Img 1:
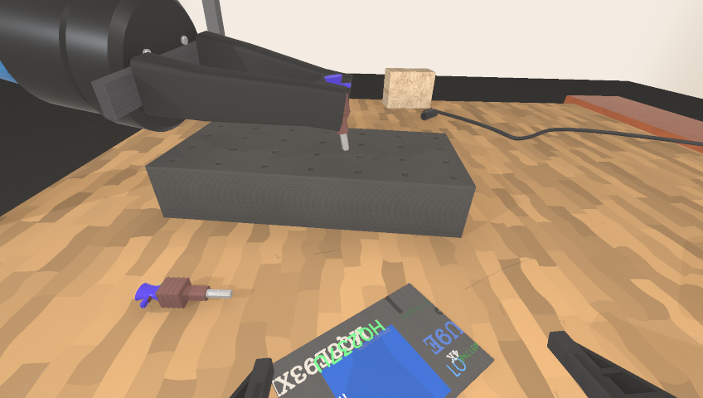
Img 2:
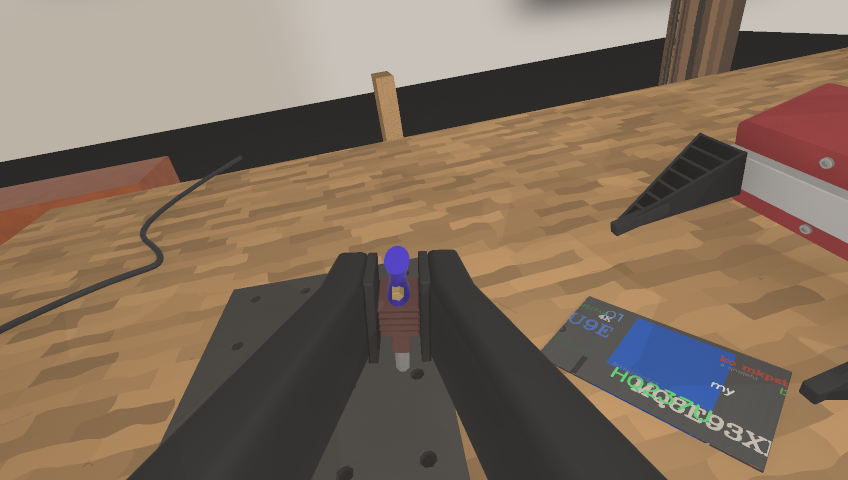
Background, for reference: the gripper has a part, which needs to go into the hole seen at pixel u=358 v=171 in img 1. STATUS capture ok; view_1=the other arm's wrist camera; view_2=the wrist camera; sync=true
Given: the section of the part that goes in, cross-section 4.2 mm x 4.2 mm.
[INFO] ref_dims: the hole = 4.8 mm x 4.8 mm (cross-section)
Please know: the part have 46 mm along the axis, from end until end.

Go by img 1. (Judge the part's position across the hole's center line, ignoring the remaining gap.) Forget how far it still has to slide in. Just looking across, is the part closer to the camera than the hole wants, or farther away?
farther away

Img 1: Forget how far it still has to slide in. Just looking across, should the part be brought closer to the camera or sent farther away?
closer

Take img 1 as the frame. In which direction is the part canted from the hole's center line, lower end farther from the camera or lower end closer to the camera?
farther

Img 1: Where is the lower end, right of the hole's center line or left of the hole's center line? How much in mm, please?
8.5 mm left

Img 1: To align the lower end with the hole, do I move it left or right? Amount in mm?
8.5 mm right

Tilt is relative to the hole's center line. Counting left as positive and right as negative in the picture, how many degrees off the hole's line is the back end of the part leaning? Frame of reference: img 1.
10°

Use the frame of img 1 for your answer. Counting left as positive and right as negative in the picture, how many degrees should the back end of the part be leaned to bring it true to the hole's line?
-10°
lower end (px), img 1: x=346, y=149
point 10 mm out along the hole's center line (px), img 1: x=358, y=157
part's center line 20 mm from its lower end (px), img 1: x=340, y=120
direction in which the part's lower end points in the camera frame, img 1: [0.15, 0.78, 0.60]
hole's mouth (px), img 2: x=416, y=373
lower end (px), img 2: x=403, y=366
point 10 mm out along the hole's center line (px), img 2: x=412, y=353
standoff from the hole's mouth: 14.0 mm
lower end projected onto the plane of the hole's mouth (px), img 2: x=409, y=395
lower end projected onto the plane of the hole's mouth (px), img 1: x=345, y=168
